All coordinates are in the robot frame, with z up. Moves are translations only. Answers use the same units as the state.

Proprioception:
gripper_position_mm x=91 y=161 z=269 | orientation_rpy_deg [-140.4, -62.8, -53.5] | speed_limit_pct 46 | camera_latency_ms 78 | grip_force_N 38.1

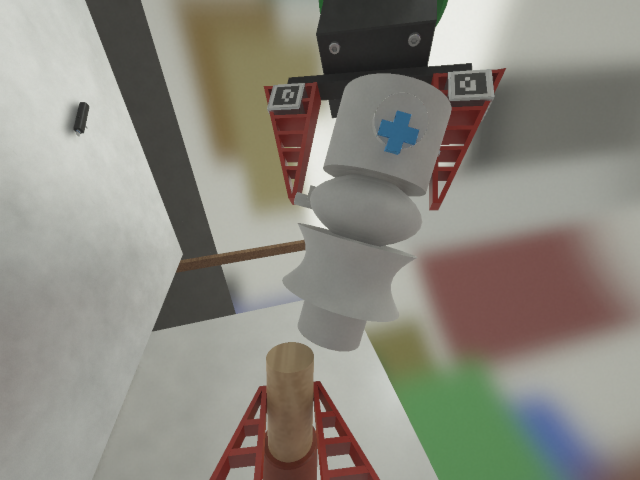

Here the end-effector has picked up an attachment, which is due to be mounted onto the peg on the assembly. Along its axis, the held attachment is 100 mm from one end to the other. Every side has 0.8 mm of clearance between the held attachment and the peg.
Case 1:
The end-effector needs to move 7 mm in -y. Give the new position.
x=91 y=154 z=269
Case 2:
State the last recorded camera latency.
78 ms
